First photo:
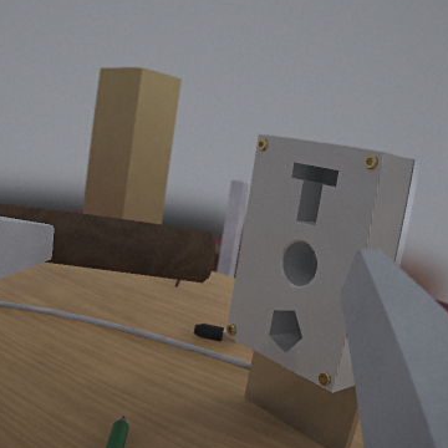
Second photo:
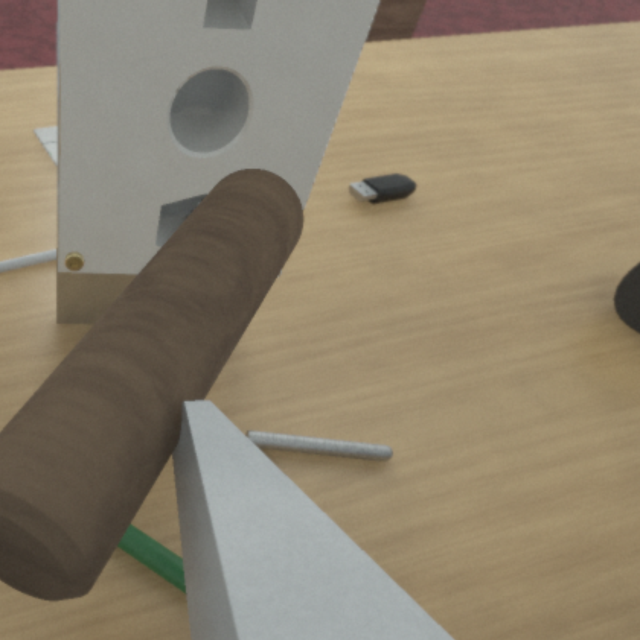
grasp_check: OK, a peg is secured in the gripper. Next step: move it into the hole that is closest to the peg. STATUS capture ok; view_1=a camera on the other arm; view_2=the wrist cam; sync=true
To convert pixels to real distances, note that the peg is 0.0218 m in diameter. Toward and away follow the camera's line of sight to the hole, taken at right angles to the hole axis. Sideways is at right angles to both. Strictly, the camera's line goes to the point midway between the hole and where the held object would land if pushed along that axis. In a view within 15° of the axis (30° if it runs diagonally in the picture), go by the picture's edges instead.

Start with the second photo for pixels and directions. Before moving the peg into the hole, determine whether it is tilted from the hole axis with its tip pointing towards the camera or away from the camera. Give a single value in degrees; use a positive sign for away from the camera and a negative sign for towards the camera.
18
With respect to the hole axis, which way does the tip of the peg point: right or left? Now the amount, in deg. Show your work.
Tip at [254, 216]
50 mm back along its center line: [162, 344]
If it were straight, that would be at [313, 380]
The difference has a component of 127.6 px left
At about 6.14 px/mm, that's 127.6 / 6.14 = 20.8 mm
Its tail end leans asin(20.8 / 50) = 25° that way, so its tip points right
So: 25° right
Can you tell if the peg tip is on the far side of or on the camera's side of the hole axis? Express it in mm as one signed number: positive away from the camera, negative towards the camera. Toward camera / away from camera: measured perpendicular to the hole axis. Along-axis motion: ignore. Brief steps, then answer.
The second photo: tip at [254, 216], hole at [209, 114]
The first photo: tip at [209, 257], hole at [298, 263]
Let g be the gap along the axis, d the offset away from the second photo's camera, and s the offset to the right in the second photo
s ≈ 2.1 mm
In the second photo it looks 22.5 mm out along the axis: 0.43 g + 0.9 d - 0.01 s = 22.5
In the first photo it looks 36.8 mm out along the axis: 0.64 g - 0.19 d - 0.74 s = 36.8
Solving: g = 59.0 mm, d = -3.2 mm
So: -3.2
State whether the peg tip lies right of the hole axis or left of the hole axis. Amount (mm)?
2.1 mm right
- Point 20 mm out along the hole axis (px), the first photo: [271, 264]
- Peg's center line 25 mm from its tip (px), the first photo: [151, 249]
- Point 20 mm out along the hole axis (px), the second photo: [221, 148]
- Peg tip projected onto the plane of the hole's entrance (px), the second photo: [213, 100]
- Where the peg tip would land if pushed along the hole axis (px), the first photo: [300, 256]
